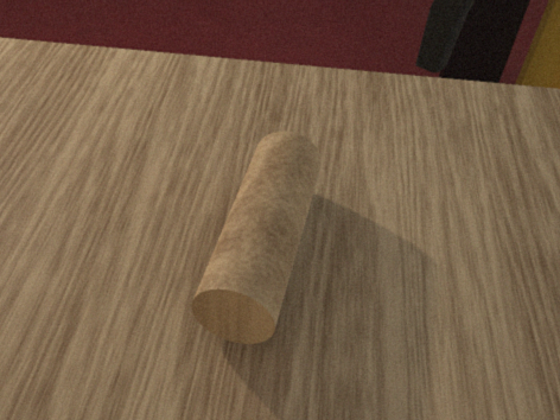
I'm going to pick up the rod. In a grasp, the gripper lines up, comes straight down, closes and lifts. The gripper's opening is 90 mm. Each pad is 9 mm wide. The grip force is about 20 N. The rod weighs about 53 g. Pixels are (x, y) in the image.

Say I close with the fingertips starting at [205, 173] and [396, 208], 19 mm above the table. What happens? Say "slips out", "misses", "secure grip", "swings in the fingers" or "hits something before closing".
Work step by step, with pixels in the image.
Way in: clear.
The fingers overlap it by 15 mm from their tips.
Width at the pads: 34 mm
Once gripped, the pads press on it about 10° from head-on.
Weight: about 53 g
Center of mass: [264, 228], 26 mm horizontally from the middle of where it's gripped
The pads can hold that.
Answer: secure grip
